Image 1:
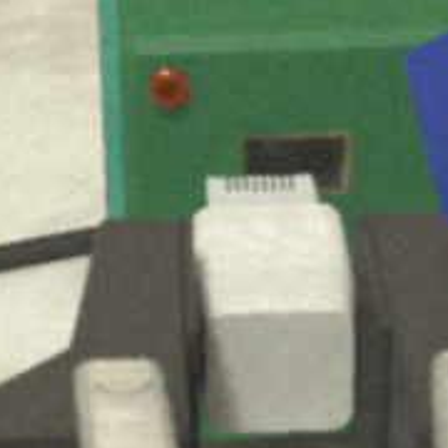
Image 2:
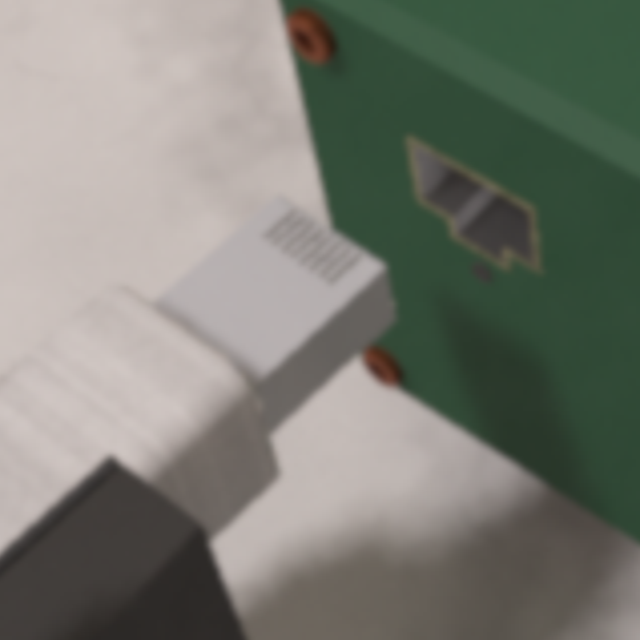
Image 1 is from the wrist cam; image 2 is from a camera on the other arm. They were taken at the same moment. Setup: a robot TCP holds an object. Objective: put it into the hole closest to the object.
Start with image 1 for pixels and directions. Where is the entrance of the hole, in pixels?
(295, 164)
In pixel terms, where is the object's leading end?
(259, 202)
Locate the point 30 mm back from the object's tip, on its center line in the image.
(275, 336)
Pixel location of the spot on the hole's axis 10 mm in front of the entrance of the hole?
(304, 200)
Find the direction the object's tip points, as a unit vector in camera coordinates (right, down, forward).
[-0.05, -0.41, 0.91]
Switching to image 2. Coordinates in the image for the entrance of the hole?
(474, 204)
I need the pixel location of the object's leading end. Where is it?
(338, 255)
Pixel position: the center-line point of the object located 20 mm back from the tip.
(151, 422)
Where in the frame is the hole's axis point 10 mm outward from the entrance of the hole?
(391, 285)
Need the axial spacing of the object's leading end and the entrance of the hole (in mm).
10 mm
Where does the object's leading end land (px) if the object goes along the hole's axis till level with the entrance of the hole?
(424, 174)
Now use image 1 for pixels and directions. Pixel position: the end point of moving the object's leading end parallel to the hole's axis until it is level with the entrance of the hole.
(251, 164)
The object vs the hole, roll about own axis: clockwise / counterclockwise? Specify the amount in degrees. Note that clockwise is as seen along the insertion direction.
0°
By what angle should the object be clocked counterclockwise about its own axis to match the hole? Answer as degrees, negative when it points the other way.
0
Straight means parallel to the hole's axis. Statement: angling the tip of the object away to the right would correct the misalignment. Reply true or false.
false
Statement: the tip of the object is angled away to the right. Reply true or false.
true
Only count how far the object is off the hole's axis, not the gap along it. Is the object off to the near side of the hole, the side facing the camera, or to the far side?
near
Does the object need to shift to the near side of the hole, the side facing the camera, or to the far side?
far
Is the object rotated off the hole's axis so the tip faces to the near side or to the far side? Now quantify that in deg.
far side, 1°
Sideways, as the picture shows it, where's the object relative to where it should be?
Too far left
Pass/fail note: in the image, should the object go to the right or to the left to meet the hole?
To the right
